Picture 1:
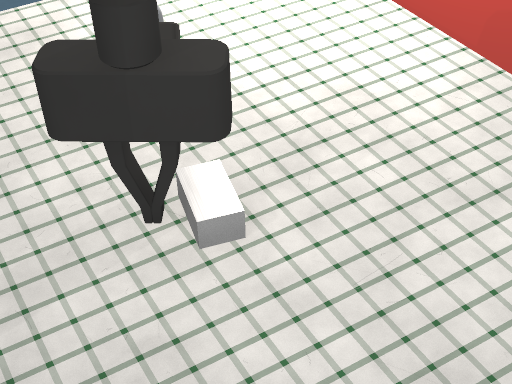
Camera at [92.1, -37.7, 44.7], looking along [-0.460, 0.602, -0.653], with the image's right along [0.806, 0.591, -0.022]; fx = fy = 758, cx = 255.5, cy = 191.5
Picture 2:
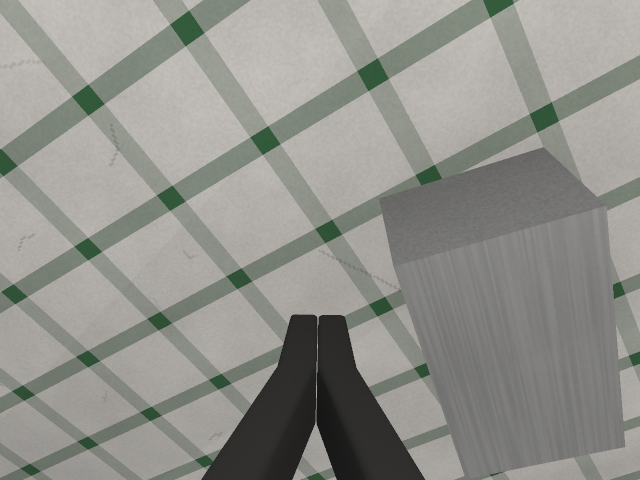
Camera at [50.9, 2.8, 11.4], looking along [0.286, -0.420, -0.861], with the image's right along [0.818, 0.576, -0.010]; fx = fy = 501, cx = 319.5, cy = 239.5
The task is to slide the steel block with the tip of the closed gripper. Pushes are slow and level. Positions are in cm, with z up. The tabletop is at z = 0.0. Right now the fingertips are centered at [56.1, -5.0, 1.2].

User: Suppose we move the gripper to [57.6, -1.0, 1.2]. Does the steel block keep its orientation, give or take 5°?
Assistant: No

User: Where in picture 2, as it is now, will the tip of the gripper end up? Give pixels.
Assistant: [459, 271]

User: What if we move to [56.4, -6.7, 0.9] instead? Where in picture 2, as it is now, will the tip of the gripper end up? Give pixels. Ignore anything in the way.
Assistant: [290, 378]
